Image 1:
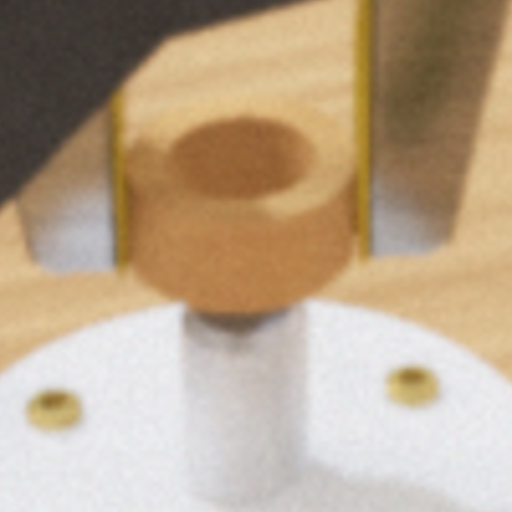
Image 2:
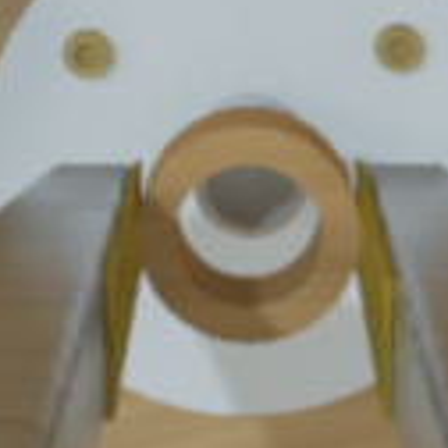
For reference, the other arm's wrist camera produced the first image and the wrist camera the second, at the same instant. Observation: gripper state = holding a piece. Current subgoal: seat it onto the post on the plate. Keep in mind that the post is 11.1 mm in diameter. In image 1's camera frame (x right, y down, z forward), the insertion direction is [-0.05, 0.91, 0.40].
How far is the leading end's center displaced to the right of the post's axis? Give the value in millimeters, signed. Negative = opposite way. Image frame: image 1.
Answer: -0.1
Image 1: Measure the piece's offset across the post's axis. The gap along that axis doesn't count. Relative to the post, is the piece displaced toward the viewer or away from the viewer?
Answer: Toward the viewer
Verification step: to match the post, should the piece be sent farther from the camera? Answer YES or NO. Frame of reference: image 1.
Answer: YES
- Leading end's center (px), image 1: (242, 247)
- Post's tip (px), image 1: (244, 304)
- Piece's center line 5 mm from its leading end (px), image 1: (241, 198)
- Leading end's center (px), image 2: (248, 209)
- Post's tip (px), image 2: (250, 185)
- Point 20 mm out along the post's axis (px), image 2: (250, 244)
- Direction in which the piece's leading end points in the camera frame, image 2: [0.00, -0.14, 0.99]
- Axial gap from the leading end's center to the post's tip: 6.3 mm
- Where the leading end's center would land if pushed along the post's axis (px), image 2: (248, 191)
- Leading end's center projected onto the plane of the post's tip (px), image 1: (242, 308)
